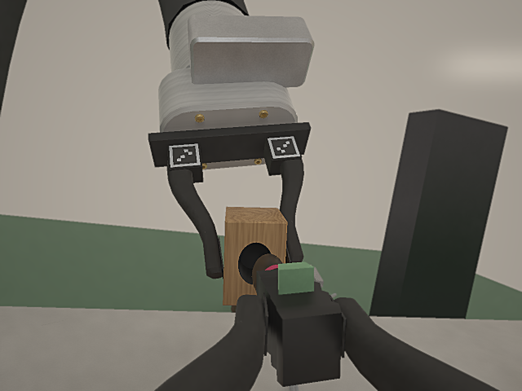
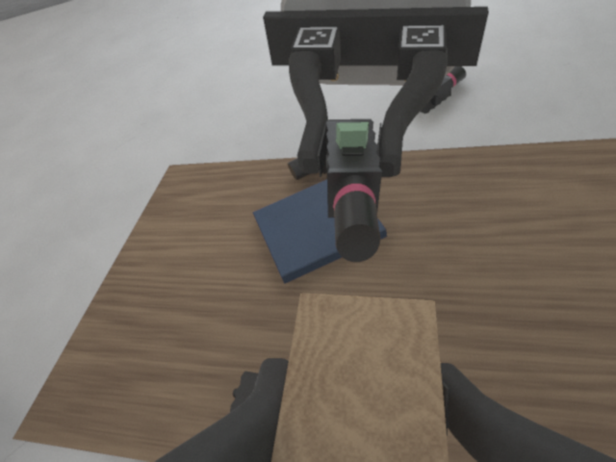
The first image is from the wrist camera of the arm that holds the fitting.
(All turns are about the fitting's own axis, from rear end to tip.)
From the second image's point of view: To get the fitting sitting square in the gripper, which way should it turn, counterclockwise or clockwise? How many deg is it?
3° counterclockwise
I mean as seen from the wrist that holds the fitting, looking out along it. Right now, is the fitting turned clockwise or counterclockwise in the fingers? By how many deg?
3° counterclockwise
